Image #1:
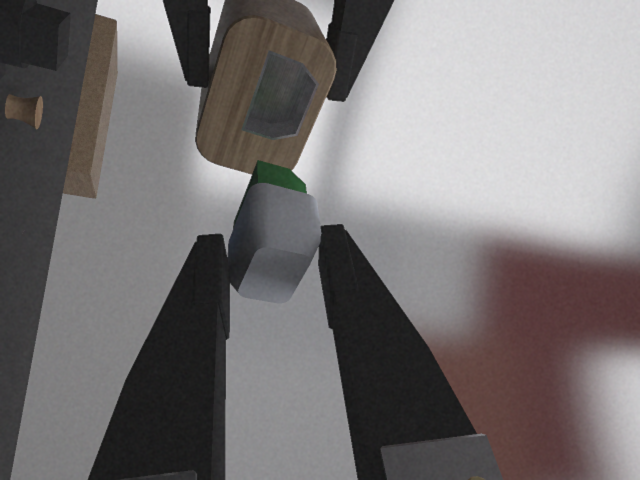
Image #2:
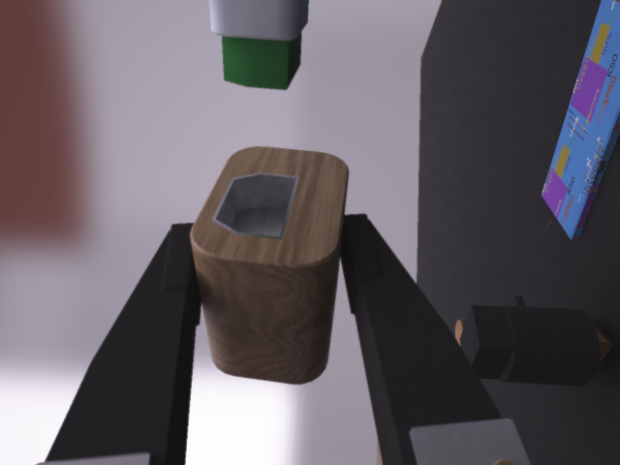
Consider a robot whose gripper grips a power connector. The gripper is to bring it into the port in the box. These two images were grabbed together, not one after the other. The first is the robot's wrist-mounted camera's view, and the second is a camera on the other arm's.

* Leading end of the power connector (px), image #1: [270, 198]
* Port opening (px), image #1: [281, 101]
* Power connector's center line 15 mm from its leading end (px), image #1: [272, 237]
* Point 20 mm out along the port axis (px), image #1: [288, 132]
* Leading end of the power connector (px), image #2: [263, 74]
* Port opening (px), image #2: [256, 201]
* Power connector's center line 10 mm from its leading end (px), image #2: [263, 27]
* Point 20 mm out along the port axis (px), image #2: [252, 122]
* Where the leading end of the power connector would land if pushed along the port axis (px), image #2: [266, 159]
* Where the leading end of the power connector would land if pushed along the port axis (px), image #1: [265, 158]
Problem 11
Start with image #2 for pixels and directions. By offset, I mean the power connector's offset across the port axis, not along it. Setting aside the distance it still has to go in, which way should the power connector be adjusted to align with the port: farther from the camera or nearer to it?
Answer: Nearer
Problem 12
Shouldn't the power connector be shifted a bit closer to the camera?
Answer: Yes
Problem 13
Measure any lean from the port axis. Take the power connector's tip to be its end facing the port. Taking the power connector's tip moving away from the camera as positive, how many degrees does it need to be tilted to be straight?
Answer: 7°
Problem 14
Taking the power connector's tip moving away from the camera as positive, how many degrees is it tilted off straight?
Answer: -7°
